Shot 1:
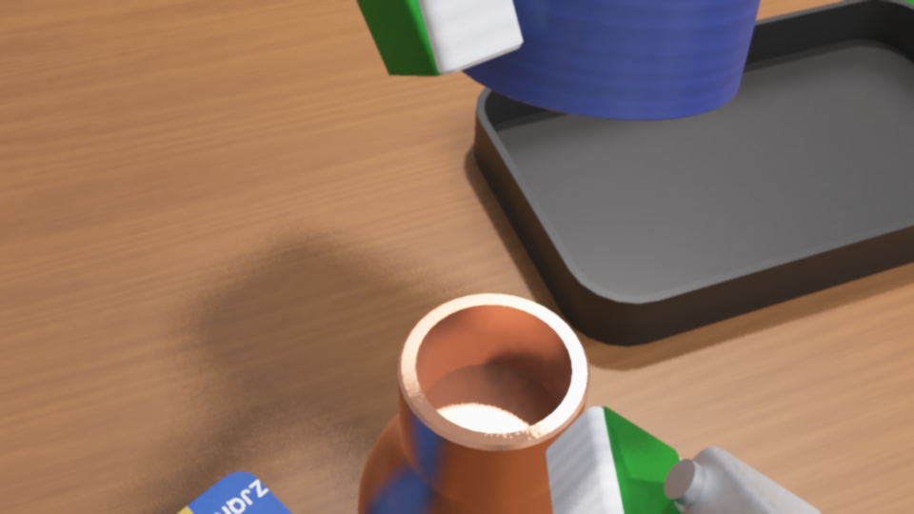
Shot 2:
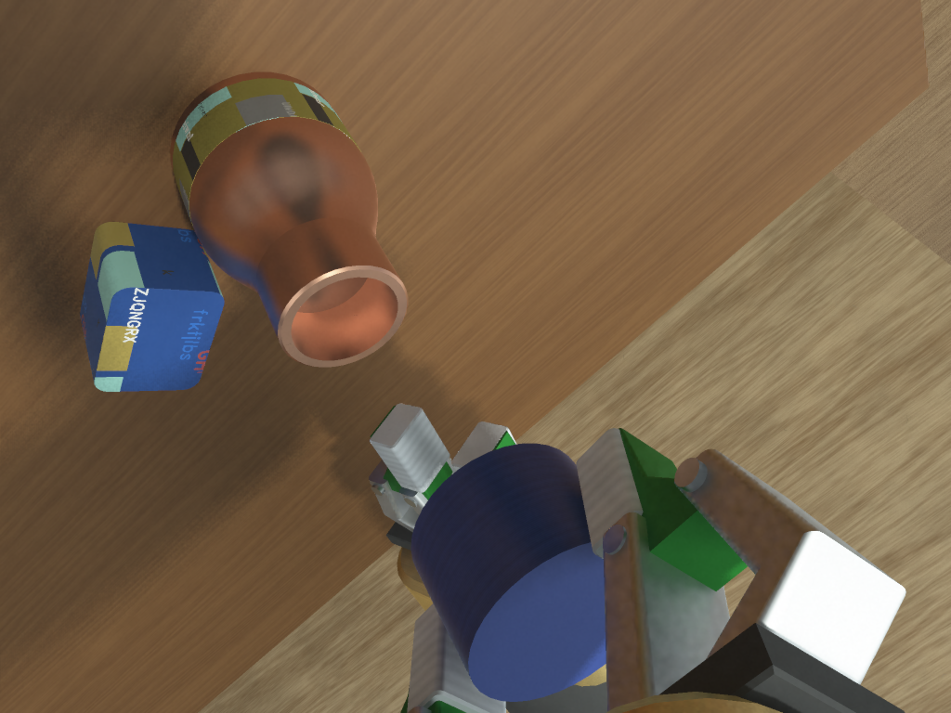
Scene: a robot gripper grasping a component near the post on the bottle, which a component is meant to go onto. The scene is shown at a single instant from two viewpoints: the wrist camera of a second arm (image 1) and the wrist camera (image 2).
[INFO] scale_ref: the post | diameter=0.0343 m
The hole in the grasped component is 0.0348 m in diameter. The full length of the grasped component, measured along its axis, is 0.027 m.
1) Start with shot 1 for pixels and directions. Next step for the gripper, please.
Tilt the component's rear end 17° toward the viewer, pivoting on its leading end. Shift the component 0.90 cm to the left and 0.15 cm toward the viewer. Then push it straight on.
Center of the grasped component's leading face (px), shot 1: (591, 60)
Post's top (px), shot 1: (494, 365)
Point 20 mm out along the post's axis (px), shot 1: (500, 292)
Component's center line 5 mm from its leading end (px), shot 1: (597, 23)
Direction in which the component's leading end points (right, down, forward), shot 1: [-0.09, 0.85, 0.53]
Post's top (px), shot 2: (346, 320)
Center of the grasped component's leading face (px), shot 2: (499, 520)
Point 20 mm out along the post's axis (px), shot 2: (375, 377)
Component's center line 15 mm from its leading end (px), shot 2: (534, 573)
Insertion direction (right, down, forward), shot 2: [-0.44, -0.70, 0.57]
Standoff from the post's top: 6.70 cm
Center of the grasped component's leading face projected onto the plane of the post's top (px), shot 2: (377, 302)
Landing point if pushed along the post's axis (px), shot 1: (545, 364)
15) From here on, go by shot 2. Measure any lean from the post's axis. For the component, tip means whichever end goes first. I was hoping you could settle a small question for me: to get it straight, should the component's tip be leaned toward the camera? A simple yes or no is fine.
Yes
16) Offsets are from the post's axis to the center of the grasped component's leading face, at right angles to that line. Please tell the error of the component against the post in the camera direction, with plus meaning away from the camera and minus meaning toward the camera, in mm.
-0.8 mm
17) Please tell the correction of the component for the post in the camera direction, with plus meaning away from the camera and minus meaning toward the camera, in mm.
+0.8 mm
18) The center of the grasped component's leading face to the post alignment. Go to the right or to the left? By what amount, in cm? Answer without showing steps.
0.91 cm left
